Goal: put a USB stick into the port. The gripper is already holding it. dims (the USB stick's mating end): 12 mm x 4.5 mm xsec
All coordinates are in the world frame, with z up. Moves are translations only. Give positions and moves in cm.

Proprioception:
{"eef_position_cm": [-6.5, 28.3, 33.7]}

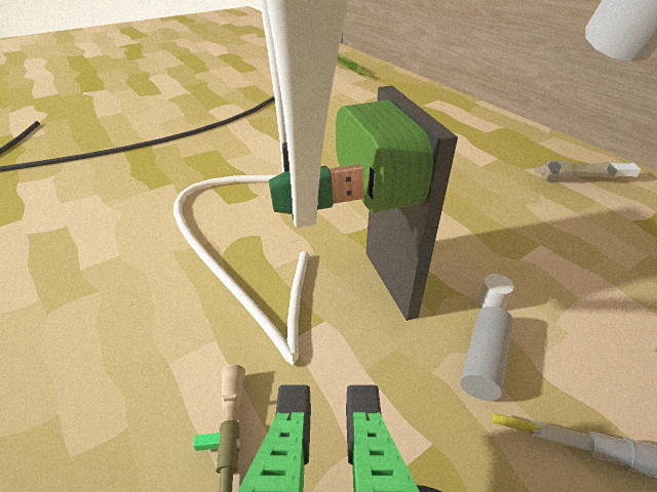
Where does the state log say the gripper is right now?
[-6.5, 28.3, 33.7]
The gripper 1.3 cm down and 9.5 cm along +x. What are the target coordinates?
[3.0, 28.3, 32.4]
